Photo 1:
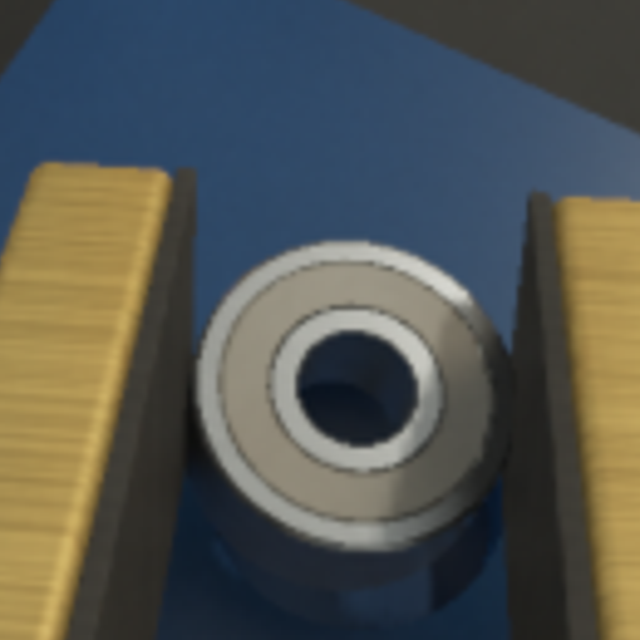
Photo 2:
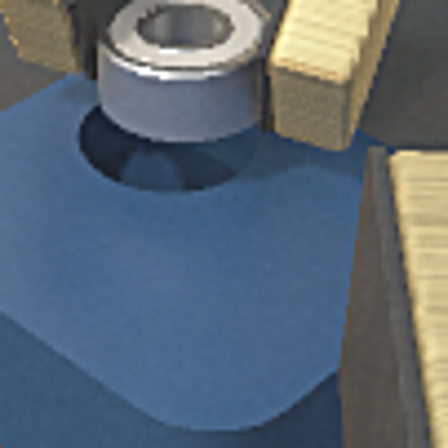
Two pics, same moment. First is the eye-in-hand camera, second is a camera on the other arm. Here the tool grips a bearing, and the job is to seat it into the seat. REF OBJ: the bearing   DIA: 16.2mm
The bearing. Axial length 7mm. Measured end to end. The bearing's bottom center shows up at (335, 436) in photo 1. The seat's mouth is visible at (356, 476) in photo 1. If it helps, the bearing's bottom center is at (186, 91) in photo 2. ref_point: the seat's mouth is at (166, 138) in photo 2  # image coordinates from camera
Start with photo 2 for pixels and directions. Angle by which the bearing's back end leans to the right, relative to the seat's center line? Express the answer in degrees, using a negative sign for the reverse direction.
-4
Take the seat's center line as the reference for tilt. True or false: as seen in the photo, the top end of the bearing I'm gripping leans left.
True
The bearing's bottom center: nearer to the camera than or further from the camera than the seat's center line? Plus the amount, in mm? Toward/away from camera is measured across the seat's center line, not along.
0 mm
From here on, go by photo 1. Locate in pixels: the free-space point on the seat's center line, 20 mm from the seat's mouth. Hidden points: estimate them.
(396, 331)
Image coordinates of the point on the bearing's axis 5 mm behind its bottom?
(350, 402)
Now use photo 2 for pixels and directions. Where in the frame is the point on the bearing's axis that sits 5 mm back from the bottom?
(185, 45)
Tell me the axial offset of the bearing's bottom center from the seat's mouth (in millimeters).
6
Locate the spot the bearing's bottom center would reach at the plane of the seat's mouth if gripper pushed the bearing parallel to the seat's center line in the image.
(183, 142)
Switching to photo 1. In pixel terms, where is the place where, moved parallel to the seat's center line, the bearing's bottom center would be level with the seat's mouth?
(326, 473)
